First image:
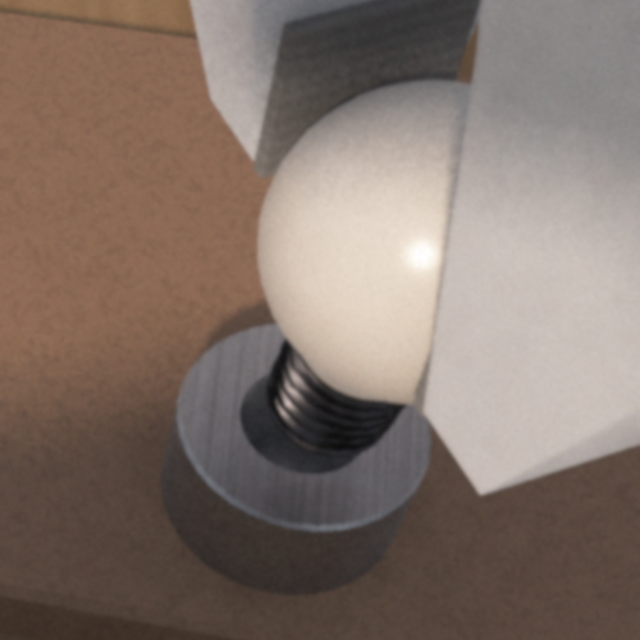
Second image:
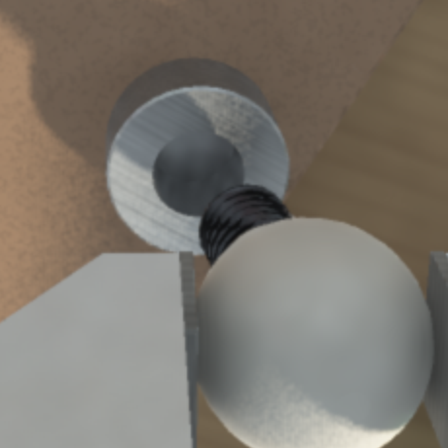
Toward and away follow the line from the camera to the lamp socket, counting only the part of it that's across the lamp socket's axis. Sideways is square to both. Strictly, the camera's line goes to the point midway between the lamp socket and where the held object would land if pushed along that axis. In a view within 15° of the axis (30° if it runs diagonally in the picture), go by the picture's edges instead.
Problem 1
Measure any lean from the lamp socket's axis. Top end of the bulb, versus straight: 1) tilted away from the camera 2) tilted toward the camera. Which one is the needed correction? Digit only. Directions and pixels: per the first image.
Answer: 1
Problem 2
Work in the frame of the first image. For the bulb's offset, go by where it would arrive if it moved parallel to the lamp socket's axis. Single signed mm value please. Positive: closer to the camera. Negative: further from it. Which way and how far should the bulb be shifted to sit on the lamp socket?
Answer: -5
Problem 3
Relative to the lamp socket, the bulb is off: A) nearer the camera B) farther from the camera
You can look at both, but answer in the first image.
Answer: A
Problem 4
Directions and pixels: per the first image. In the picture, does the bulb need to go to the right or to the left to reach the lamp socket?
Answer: It needs to go to the left.
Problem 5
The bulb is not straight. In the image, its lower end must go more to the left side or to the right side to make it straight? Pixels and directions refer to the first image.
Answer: right
